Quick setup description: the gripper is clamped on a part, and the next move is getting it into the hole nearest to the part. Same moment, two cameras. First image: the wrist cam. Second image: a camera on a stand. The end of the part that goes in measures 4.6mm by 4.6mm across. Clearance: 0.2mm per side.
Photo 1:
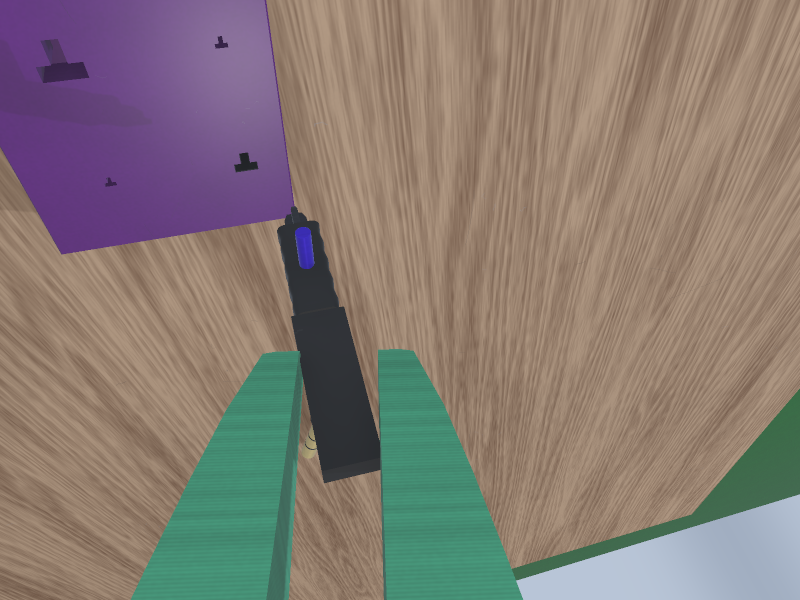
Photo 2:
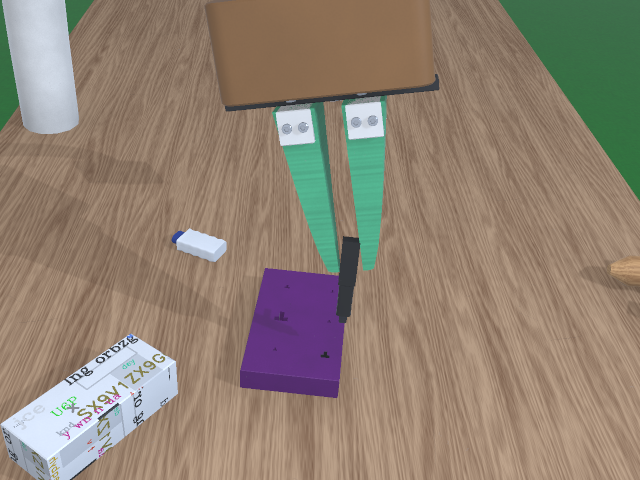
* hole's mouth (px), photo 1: (245, 162)
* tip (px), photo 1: (293, 211)
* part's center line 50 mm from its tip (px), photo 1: (343, 424)
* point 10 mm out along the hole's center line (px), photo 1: (250, 191)
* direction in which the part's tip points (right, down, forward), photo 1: [-0.25, -0.77, 0.59]
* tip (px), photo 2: (342, 321)
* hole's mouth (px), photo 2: (325, 354)
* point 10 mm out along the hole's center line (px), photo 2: (326, 342)
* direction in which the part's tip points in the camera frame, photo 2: [-0.07, 0.81, 0.58]
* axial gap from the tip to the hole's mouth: 2.34 cm
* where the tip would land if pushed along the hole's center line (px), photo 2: (339, 350)
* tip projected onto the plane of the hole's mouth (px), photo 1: (277, 141)

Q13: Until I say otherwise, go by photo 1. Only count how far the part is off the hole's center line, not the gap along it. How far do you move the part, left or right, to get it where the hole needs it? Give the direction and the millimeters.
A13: 8.1 mm left

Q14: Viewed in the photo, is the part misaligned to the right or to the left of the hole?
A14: Right

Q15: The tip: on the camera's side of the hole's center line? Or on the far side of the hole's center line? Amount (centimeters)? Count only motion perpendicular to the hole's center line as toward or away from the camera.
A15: camera's side, 0.44 cm

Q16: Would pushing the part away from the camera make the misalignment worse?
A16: No

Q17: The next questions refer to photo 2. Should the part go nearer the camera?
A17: Yes

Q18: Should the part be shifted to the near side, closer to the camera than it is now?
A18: Yes
